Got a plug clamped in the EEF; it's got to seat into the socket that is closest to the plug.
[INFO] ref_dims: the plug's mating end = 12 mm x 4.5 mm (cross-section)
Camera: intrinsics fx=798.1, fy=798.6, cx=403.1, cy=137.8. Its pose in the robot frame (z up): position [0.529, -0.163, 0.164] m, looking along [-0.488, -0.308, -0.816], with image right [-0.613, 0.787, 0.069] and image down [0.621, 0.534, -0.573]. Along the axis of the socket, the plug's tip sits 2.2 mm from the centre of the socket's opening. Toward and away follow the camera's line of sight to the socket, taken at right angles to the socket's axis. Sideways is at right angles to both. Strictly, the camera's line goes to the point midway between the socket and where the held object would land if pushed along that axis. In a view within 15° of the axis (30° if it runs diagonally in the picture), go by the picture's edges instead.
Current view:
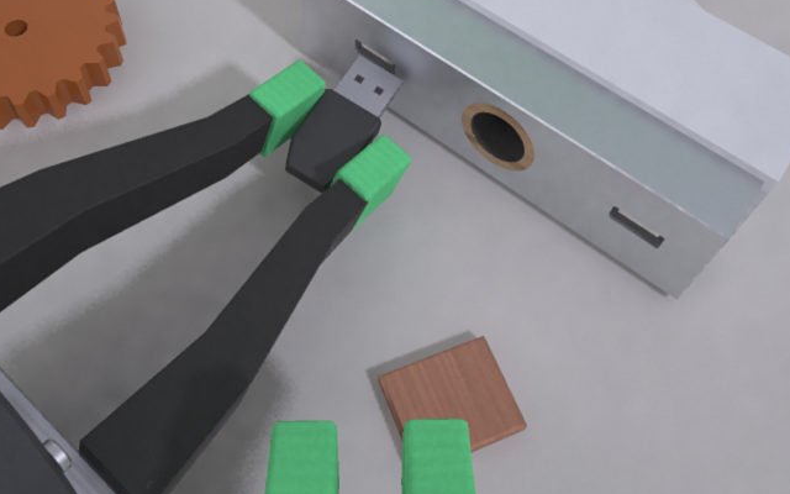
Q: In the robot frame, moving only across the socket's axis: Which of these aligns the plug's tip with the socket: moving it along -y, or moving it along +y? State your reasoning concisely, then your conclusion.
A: Move down in the image ≈ -3.2 mm, along [0.00, 0.89, -0.45]
Move farther from the camera ≈ 1.5 mm, along [0.00, -0.45, -0.89]
y: -3.2 × 0.89 + 1.5 × -0.45 = -3.5 mm
Final answer: -y
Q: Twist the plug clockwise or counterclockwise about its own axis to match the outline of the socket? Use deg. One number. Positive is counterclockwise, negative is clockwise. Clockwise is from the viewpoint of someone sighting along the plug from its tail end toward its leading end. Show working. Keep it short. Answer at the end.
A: Across its leading end, its midline runs from (358, 58) to (402, 84)
Matched to the socket, that would run from (358, 61) to (402, 82)
So it's rolled about 11° clockwise
Final answer: 11
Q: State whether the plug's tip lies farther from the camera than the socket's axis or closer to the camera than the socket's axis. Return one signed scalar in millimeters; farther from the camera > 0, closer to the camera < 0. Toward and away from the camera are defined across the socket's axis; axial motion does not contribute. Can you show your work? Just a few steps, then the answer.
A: Leading end at (380, 71), socket at (374, 58)
Gap along the axis ≈ 2.2 mm
Pushed straight in, it lands at (386, 66)
Its miss has a component of 3.2 px closer to the camera
Scale that way ≈ 2.22 px/mm
Offset = 3.2 / 2.22 = 1.4 mm
Final answer: -1.4
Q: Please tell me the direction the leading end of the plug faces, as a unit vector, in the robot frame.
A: [-0.98, -0.14, 0.14]
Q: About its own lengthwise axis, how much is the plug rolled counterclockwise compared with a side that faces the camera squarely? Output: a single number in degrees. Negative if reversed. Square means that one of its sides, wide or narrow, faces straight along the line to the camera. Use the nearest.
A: 9
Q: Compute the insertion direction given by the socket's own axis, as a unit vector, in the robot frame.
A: [-1.00, 0.00, 0.00]
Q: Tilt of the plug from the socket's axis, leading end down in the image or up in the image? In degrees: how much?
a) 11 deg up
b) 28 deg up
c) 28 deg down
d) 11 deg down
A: a
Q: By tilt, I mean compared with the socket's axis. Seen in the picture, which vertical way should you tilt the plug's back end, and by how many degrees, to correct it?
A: Up, 11°
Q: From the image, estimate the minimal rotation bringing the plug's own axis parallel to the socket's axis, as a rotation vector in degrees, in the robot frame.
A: [0, -8, -8]
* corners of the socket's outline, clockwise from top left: (355, 38), (395, 64), (394, 77), (354, 51)
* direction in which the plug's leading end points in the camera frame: [0.50, -0.76, 0.41]
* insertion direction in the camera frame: [0.61, -0.62, 0.49]
